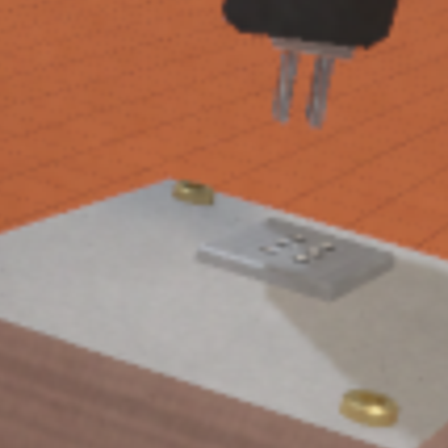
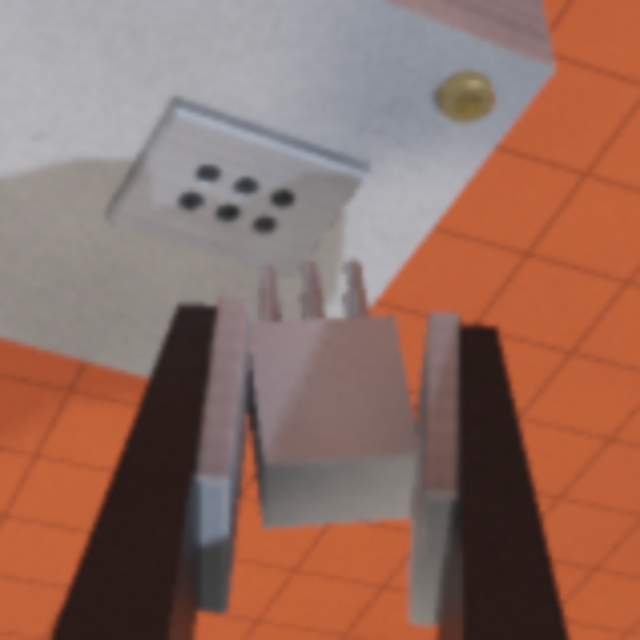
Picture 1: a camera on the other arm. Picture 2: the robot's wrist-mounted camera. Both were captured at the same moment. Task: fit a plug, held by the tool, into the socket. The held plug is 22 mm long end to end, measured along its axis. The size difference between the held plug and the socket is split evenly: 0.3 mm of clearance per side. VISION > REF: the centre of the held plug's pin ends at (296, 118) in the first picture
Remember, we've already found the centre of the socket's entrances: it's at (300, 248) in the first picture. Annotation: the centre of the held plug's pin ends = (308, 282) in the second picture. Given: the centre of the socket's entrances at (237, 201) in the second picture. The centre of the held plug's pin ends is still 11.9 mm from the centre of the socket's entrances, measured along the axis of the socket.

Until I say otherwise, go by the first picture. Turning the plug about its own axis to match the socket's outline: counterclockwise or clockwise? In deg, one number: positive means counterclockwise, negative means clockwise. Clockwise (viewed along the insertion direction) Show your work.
Across its leading end, its midline runs from (274, 115) to (317, 122)
Matched to the socket, that would run from (276, 114) to (316, 123)
So it's rolled about 25° counterclockwise
Final answer: -25

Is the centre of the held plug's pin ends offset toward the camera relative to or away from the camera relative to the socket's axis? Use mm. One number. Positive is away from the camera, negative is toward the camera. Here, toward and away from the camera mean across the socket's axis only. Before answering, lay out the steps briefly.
The first picture: leading end at (296, 118), socket at (300, 248)
The second picture: leading end at (308, 282), socket at (237, 201)
Let g be the gap along the axis, d the offset away from the first picture's camera, and s the offset to the right in the first picture
s ≈ -3.0 mm
In the first picture it looks 12.8 mm out along the axis: 0.97 g + 0.26 d = 12.8
In the second picture it looks 5.4 mm across the axis (right is positive): 0.99 d - 0.12 s = 5.4
Solving: g = 11.8 mm, d = 5.1 mm
Final answer: 5.1

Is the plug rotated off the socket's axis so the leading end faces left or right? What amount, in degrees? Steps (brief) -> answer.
Leading end at (296, 118)
10 mm back along its center line: (314, 22)
If it were straight, that would be at (315, 23)
The difference has a component of 1.8 px left
At about 9.98 px/mm, that's 1.8 / 9.98 = 0.2 mm
Its tail end leans asin(0.2 / 10) = 1° that way, so its leading end points right
Final answer: right, 1°
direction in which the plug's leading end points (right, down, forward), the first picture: [-0.19, 0.95, 0.25]
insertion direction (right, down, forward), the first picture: [-0.21, 0.93, 0.30]
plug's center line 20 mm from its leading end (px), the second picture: (338, 477)
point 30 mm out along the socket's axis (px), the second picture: (250, 482)
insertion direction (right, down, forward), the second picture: [-0.11, -0.79, 0.61]
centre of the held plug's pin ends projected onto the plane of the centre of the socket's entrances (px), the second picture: (300, 179)
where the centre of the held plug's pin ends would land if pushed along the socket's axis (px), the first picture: (273, 230)

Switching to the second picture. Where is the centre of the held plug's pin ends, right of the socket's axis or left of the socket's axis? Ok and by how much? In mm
right, 5.5 mm

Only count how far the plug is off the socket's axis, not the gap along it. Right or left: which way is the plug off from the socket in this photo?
It's off to the right.

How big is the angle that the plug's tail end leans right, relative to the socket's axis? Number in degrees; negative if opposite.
3

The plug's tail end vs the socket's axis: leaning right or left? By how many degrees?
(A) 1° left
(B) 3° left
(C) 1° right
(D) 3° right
D

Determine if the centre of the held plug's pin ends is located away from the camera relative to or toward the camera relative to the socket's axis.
toward
